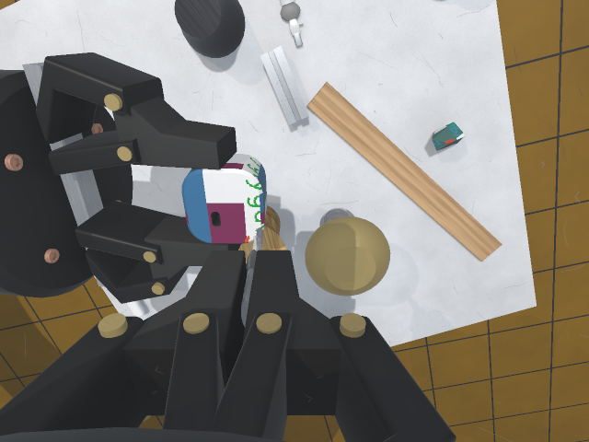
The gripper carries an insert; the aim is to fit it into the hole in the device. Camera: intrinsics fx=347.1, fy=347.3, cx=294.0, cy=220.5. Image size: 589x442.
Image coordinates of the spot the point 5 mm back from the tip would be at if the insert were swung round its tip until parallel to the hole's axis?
(258, 241)

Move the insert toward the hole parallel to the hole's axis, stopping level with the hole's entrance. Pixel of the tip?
(261, 226)

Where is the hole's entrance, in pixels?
(215, 219)

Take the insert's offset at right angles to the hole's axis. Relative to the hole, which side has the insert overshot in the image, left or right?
Right

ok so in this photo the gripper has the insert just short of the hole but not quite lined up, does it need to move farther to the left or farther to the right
farther to the left

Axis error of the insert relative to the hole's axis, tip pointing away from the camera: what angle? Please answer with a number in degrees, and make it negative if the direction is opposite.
0

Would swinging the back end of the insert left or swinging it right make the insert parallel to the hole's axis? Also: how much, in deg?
0°

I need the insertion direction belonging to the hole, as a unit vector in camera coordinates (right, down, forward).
[0.00, -0.48, 0.88]

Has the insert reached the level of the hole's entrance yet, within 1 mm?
No

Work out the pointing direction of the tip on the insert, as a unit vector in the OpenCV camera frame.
[0.00, -0.48, 0.88]

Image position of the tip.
(260, 233)

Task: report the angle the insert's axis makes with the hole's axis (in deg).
0°
